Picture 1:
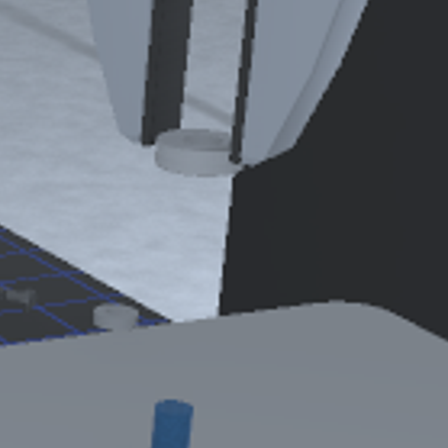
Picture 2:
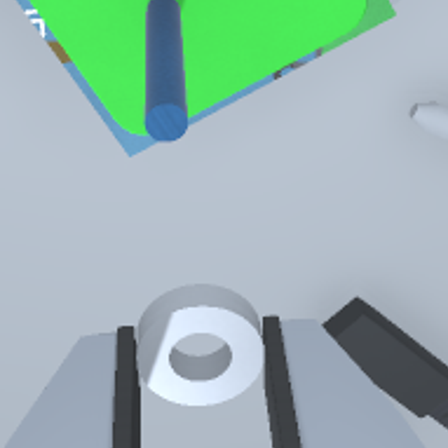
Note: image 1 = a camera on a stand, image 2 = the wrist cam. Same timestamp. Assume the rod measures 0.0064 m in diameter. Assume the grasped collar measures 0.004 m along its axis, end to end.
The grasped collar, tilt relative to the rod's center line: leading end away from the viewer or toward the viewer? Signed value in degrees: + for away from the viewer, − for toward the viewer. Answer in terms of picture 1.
0.0
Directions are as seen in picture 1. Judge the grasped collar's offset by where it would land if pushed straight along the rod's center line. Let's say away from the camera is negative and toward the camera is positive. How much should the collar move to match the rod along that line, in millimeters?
+6.1 mm
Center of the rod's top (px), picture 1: (174, 407)
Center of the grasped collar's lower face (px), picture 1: (198, 165)
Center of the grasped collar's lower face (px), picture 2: (199, 332)
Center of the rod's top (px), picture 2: (166, 123)
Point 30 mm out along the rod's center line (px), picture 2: (169, 240)
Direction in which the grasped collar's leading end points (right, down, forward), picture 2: [-0.06, -0.45, 0.89]
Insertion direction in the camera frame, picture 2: [-0.06, -0.45, 0.89]
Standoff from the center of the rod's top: 40.8 mm
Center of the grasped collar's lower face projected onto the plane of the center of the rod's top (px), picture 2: (187, 153)
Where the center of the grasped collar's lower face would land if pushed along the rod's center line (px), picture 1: (174, 393)
